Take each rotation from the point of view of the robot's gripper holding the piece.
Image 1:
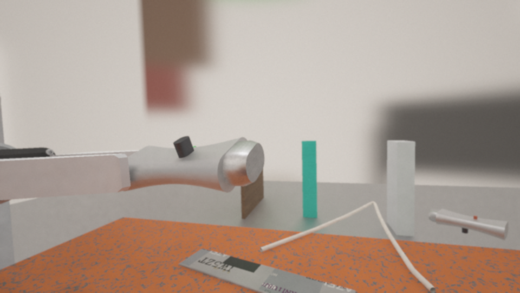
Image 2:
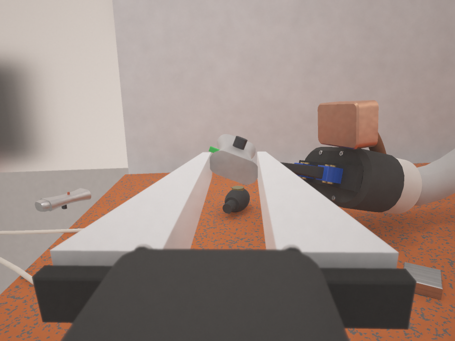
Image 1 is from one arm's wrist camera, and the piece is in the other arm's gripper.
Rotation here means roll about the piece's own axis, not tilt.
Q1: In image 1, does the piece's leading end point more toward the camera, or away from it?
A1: toward

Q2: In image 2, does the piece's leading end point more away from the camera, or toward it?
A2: away

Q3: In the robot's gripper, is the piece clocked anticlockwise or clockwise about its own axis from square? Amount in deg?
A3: 22° clockwise

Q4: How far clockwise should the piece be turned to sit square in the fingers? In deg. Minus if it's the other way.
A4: -22
